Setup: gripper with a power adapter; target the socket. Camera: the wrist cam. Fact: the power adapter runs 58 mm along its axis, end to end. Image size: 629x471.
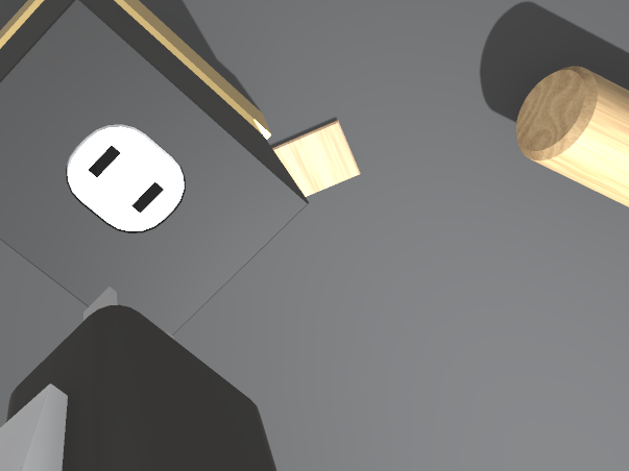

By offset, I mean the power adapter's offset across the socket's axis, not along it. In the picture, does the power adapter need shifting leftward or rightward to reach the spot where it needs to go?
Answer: It needs shifting rightward.

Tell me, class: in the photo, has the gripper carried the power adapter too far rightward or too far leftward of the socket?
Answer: It has carried it too far leftward.

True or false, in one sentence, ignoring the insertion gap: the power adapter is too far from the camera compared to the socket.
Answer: True, it is too far from the camera.
